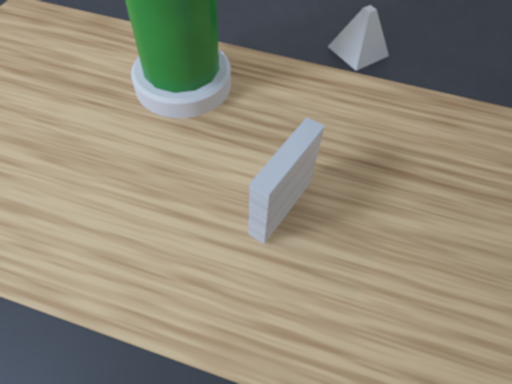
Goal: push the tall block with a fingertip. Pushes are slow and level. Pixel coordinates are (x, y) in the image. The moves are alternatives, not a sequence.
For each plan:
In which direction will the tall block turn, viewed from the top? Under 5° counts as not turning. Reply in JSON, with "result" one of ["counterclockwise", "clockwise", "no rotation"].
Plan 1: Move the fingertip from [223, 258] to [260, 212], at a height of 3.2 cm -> {"result": "no rotation"}
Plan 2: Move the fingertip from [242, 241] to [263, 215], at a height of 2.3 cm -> {"result": "no rotation"}
